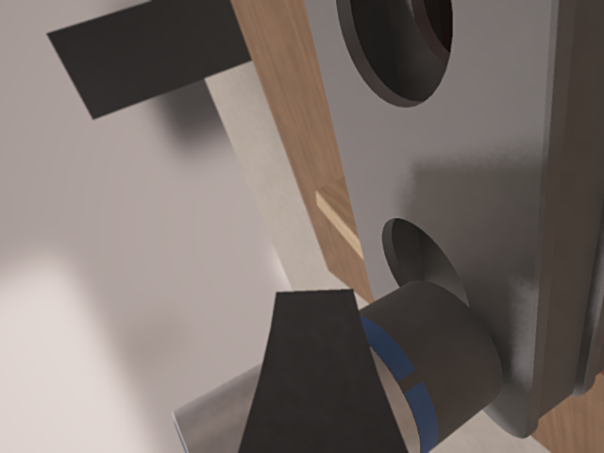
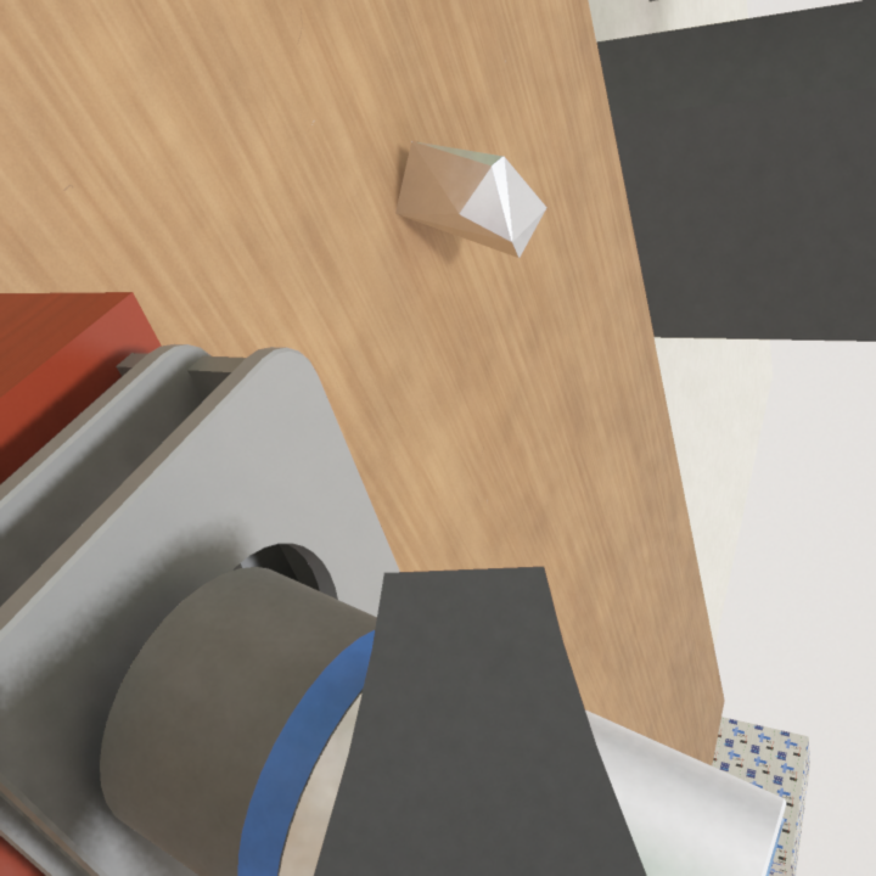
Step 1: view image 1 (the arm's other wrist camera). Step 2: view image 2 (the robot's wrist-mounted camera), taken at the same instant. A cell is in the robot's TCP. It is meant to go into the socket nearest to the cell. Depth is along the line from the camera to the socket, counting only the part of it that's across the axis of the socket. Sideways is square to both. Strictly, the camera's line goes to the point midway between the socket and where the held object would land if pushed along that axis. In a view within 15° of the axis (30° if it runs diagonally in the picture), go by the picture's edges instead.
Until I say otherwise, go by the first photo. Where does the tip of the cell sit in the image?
(443, 340)

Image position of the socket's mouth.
(420, 276)

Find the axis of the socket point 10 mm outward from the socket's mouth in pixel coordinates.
(381, 299)

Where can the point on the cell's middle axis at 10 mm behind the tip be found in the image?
(406, 365)

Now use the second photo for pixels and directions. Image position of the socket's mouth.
(270, 661)

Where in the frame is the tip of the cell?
(210, 693)

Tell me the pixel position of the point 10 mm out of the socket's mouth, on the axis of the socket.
(343, 680)

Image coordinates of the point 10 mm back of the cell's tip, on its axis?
(290, 738)

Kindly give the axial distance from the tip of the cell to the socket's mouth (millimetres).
3.4 mm

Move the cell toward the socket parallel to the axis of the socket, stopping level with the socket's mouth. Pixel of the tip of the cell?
(185, 686)

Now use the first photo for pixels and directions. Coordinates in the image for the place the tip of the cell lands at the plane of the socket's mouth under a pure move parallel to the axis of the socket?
(457, 332)

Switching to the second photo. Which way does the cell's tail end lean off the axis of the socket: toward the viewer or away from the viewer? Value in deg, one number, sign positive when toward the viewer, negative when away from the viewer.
-5

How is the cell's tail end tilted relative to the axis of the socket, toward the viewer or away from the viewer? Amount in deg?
Away, 5°

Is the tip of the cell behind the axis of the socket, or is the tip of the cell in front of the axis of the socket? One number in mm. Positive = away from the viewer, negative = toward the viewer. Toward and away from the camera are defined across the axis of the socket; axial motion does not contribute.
-12.0

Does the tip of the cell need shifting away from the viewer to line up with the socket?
Yes

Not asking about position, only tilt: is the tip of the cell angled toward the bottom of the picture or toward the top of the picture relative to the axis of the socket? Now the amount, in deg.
Up, 10°

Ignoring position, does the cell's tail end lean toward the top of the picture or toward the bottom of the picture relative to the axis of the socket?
Down

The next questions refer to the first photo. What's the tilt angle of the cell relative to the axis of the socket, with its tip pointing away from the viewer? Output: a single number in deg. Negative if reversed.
11

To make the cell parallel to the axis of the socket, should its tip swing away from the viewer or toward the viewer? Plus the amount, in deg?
Toward, 11°
